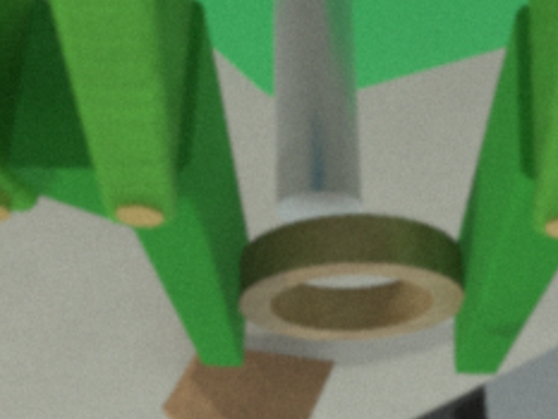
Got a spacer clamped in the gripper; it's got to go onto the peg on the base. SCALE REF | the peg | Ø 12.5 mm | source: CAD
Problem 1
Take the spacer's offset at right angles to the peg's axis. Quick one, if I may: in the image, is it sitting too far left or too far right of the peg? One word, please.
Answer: right
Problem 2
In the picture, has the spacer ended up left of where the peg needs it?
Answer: No
